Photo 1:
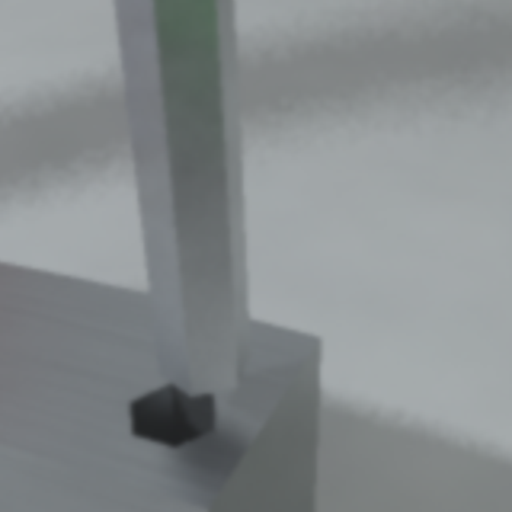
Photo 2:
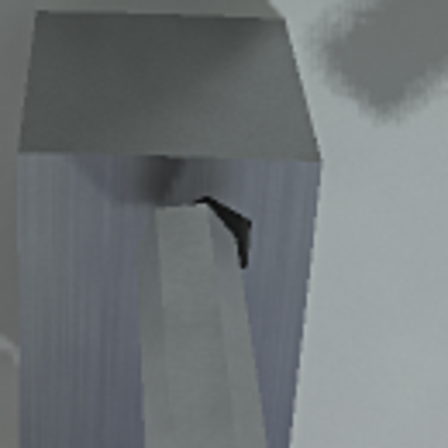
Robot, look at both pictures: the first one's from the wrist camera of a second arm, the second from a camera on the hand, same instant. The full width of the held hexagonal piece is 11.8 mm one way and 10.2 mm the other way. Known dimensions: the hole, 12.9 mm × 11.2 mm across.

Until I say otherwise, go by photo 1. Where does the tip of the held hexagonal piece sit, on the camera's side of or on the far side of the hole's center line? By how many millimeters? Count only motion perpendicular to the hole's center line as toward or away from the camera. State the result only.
Far side, 0.5 mm
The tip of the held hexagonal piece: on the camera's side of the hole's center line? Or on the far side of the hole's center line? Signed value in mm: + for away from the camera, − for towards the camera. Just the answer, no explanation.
0.5
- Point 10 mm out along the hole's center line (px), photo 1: (167, 355)
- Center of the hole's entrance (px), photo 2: (203, 242)
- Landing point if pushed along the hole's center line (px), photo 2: (183, 214)
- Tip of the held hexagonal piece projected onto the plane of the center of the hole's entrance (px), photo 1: (208, 409)
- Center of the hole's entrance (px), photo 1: (173, 414)
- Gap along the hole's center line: 7.4 mm
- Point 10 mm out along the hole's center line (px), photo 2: (207, 282)
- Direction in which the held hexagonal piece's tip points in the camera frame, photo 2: [-0.03, -0.68, 0.74]
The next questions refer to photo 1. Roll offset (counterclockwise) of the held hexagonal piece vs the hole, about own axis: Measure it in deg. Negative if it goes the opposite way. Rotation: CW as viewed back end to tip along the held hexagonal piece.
-20.8
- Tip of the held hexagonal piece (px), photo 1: (205, 366)
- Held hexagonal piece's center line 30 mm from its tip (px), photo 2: (200, 386)
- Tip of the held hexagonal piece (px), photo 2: (185, 243)
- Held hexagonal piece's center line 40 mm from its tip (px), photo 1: (181, 78)
